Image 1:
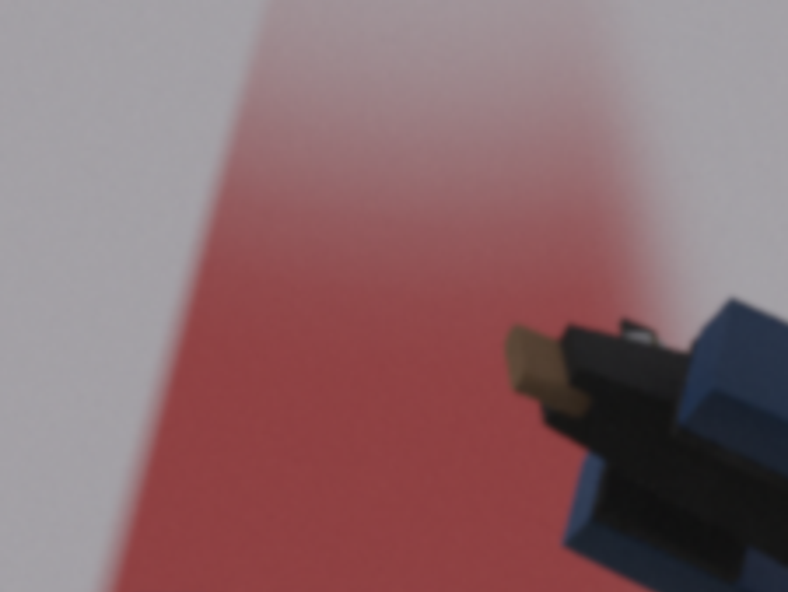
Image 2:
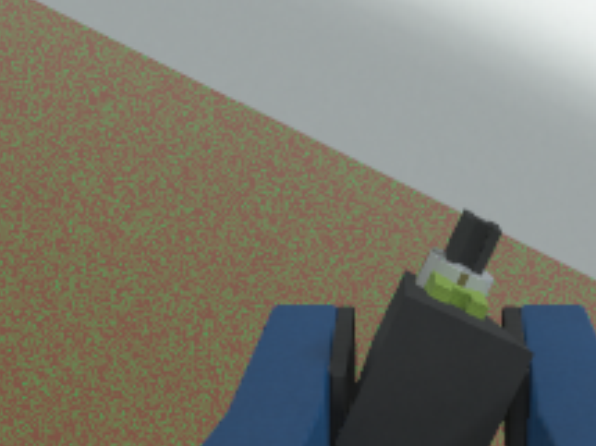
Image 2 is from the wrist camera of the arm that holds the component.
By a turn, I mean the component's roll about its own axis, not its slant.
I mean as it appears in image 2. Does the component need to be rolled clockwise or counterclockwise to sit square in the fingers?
counterclockwise
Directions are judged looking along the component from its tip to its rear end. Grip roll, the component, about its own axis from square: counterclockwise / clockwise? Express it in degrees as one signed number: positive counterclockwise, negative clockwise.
25
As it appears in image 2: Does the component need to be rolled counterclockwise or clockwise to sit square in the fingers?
counterclockwise
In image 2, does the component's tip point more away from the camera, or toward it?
away
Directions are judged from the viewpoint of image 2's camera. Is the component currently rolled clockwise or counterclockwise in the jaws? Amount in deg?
clockwise, 25 degrees
